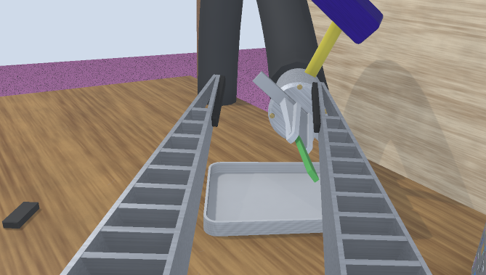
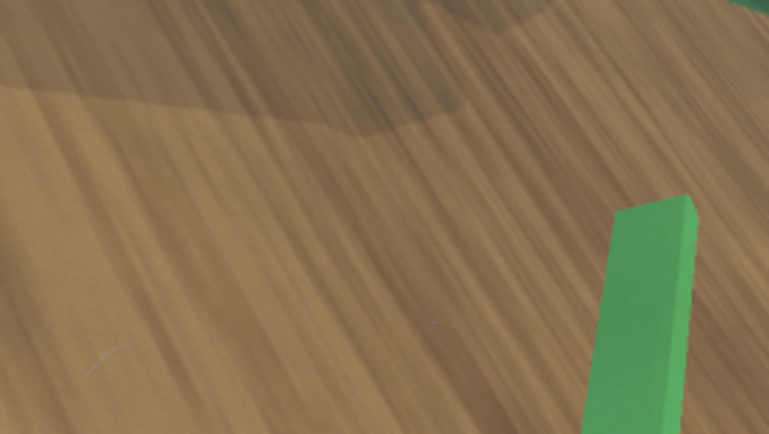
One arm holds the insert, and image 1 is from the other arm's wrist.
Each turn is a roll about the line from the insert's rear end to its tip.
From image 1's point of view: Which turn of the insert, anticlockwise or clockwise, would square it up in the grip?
Anticlockwise
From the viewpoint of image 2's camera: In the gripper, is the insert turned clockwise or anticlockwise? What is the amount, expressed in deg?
Anticlockwise, 12°
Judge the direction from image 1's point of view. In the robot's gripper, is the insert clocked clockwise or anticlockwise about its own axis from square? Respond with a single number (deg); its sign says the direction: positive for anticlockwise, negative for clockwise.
-12
